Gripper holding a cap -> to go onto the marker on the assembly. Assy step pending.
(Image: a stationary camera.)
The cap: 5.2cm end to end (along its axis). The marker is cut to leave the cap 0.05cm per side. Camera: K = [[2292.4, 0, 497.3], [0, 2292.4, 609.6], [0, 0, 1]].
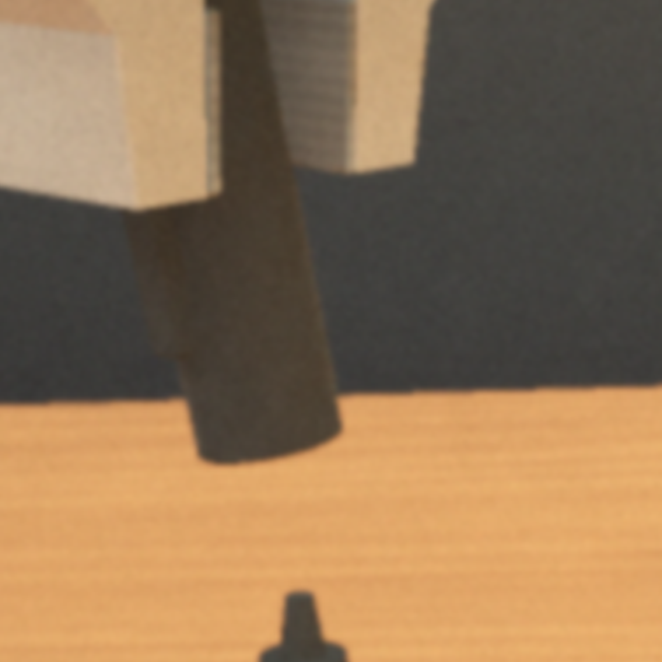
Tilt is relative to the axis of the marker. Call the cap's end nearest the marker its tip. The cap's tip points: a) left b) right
b
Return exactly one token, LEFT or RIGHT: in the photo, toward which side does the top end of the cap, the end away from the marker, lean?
LEFT
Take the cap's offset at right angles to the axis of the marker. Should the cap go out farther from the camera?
No
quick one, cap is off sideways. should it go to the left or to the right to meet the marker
to the right
